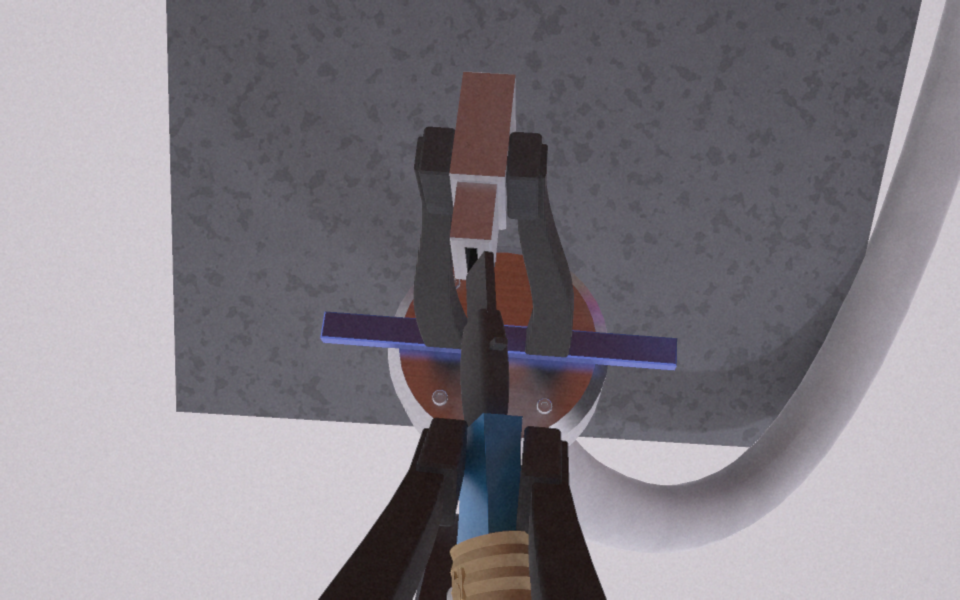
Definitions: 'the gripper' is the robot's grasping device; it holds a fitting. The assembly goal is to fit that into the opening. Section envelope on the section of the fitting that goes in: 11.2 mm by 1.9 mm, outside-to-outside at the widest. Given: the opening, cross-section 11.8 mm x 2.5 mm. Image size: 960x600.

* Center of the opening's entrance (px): [472, 261]
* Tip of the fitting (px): [479, 263]
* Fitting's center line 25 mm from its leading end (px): [484, 383]
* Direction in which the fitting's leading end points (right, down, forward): [-0.04, -0.90, 0.43]
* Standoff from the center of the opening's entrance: 2 mm
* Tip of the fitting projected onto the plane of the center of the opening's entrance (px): [480, 253]
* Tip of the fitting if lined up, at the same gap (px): [471, 272]
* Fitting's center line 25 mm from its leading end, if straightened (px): [465, 383]
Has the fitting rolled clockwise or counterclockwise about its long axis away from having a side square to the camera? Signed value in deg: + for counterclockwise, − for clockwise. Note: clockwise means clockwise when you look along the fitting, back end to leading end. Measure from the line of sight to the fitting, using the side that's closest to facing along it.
-20
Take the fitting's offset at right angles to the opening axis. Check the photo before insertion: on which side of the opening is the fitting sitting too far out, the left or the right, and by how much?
The right, 1 mm
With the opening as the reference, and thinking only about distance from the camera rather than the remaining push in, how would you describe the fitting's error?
Closer to the camera than the target
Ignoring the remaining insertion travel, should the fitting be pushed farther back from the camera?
Yes.
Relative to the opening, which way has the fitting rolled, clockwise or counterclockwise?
Clockwise
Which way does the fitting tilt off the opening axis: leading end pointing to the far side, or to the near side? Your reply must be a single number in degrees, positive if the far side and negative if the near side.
1
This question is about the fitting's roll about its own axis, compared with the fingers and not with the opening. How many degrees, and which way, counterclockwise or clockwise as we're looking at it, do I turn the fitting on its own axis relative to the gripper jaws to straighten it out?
20 degrees counterclockwise
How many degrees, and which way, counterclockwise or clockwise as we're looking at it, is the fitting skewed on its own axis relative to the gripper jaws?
20 degrees clockwise
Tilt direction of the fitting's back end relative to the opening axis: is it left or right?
Right
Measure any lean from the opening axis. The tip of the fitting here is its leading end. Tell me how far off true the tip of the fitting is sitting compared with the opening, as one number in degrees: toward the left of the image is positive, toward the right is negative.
8°
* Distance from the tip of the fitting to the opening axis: 4 mm
